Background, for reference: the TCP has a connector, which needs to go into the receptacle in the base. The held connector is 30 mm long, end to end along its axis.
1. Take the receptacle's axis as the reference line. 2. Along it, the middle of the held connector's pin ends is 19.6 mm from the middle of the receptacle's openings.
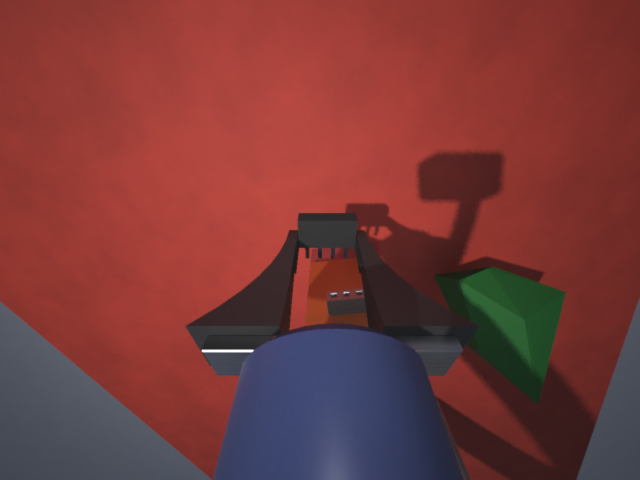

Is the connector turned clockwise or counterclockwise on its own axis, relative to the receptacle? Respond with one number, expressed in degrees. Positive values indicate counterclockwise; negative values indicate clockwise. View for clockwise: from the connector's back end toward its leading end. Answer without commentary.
0
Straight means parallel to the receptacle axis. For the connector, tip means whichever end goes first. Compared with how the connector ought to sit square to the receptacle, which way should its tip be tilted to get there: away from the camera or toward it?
Toward it
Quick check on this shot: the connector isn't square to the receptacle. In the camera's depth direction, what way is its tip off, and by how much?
Away from the camera, 11°
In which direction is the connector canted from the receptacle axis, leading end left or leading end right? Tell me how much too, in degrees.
Left, 7°
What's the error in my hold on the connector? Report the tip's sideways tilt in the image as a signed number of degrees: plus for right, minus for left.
-7°
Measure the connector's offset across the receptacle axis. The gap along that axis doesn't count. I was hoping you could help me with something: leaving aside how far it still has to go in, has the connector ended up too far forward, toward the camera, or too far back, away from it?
back
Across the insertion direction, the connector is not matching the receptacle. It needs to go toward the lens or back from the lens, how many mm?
Toward the lens, 14 mm.
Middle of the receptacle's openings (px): (353, 293)
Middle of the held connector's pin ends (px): (326, 257)
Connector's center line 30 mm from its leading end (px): (327, 216)
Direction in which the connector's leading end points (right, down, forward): [0.00, 0.80, 0.61]
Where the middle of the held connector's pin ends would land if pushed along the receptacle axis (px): (329, 281)
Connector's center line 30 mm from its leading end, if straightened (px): (320, 212)
